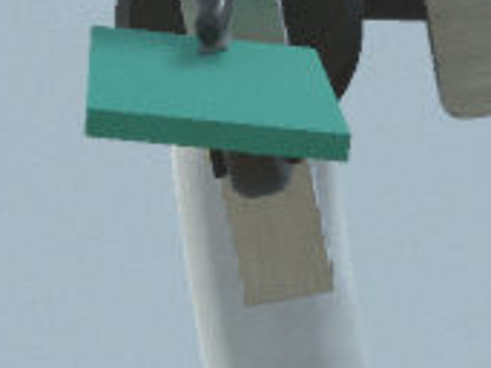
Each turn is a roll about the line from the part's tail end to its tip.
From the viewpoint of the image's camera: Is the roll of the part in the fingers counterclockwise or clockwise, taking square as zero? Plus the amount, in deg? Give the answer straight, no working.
18° clockwise
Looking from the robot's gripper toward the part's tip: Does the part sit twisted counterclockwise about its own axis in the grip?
Yes
